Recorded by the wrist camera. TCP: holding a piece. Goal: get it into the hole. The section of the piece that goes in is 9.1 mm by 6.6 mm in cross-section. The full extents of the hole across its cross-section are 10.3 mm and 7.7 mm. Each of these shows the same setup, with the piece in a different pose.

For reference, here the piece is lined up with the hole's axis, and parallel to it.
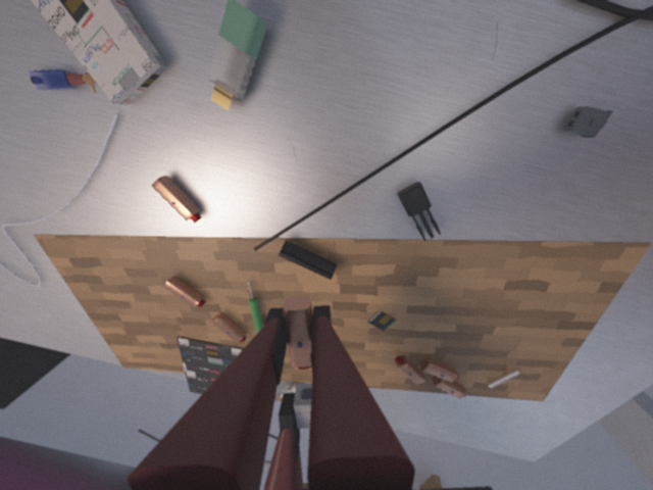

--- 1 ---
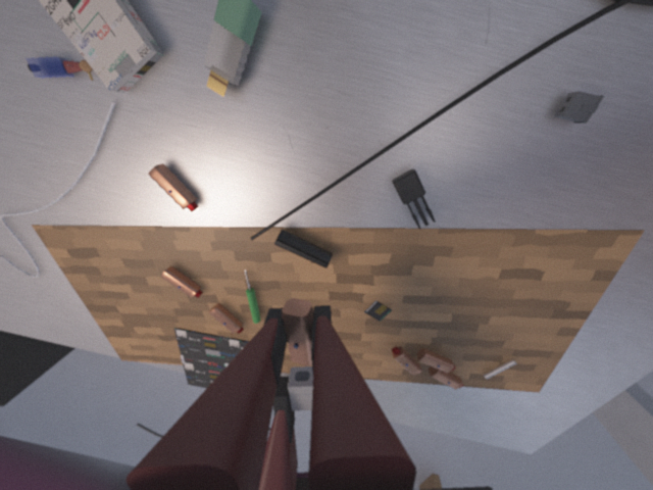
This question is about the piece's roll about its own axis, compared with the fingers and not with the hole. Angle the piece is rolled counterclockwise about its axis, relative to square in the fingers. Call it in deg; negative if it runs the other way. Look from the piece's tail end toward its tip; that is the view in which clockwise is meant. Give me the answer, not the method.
-18
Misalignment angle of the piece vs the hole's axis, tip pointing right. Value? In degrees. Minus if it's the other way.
1
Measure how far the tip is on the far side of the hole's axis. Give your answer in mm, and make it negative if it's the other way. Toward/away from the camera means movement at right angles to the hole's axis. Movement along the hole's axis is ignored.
-2.4
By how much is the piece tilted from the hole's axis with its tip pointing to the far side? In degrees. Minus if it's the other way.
7

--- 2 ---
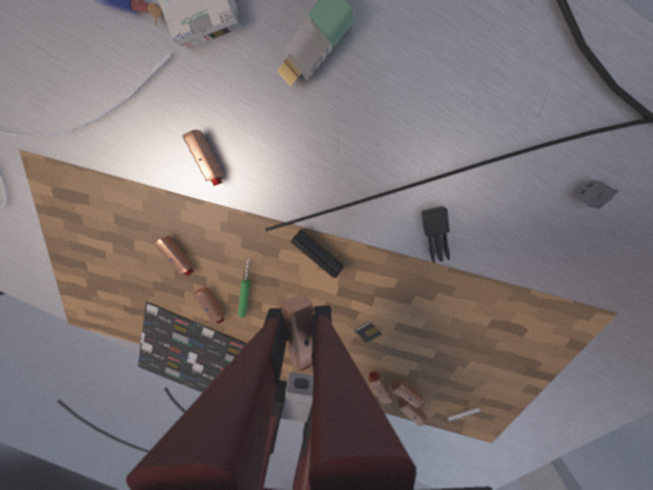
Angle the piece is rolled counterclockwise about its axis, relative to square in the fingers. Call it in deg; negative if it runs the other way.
31
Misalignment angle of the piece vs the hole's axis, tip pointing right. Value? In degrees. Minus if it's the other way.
15
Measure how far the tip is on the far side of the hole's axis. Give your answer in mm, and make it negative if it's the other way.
0.7
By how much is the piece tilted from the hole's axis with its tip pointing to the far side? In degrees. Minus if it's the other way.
5

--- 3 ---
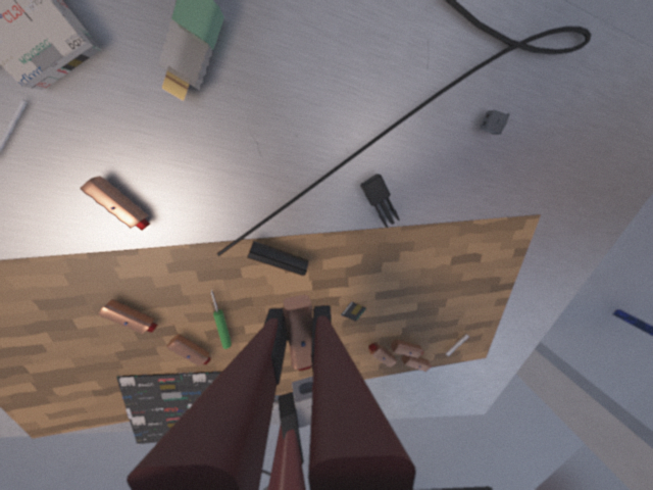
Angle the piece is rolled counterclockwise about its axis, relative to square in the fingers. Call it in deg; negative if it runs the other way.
15
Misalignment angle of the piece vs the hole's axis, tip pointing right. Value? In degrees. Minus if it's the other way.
0
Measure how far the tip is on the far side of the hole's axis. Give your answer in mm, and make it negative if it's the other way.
0.4
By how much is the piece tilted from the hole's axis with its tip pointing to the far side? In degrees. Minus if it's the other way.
0

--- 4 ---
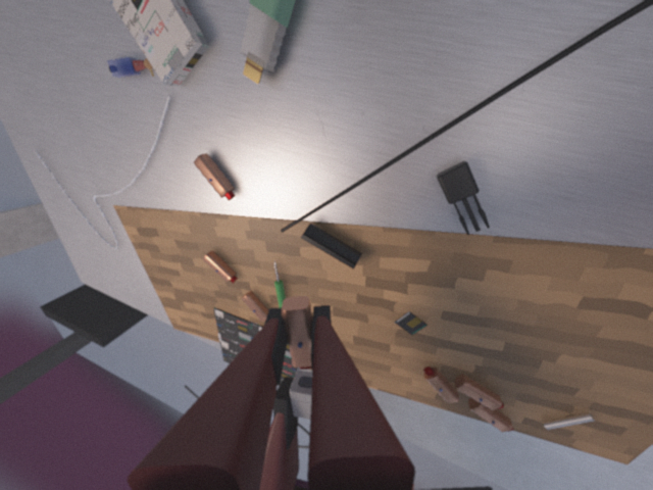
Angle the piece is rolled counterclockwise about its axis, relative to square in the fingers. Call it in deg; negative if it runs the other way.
0
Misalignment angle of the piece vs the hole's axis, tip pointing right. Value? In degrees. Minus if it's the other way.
2
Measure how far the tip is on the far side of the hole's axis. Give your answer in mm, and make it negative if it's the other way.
3.4
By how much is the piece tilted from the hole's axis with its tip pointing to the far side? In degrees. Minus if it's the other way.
-1

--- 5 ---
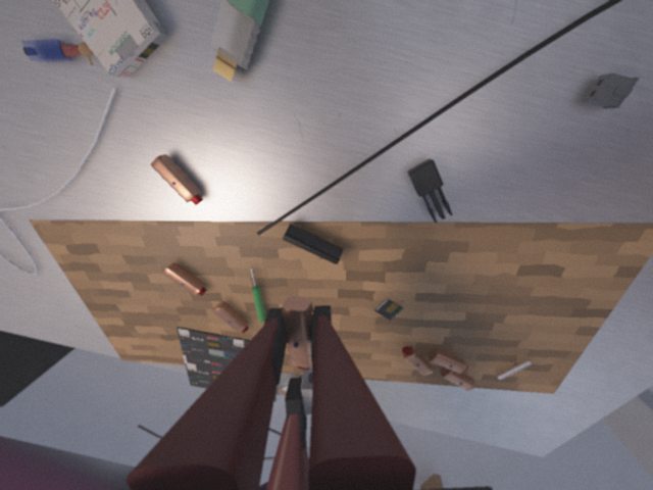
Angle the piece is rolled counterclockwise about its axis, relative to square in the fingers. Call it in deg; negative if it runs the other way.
-17
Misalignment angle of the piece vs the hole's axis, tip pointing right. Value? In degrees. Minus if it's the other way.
0
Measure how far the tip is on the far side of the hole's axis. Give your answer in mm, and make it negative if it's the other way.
2.8
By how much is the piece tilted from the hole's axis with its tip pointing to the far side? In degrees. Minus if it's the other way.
0

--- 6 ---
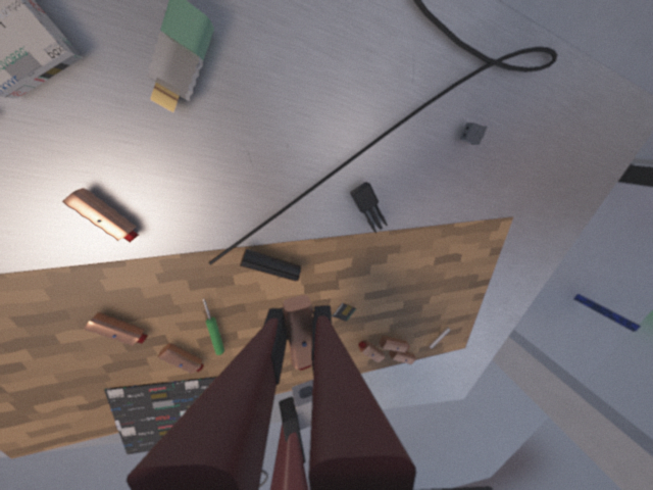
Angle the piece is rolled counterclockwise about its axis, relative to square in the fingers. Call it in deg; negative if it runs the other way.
20
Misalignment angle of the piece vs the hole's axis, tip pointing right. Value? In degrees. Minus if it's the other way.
0
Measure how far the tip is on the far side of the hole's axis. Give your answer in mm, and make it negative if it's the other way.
-2.8
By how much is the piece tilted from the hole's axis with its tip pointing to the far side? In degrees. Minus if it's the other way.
0

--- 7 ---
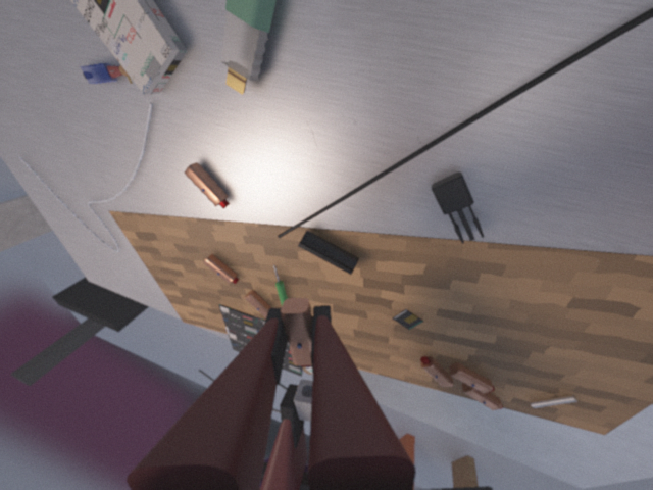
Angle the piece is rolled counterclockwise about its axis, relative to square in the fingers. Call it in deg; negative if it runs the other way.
-5
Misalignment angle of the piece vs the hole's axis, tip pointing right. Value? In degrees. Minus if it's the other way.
0
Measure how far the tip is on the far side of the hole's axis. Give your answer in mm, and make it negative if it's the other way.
2.1
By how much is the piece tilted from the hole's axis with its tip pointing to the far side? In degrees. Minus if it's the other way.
-2
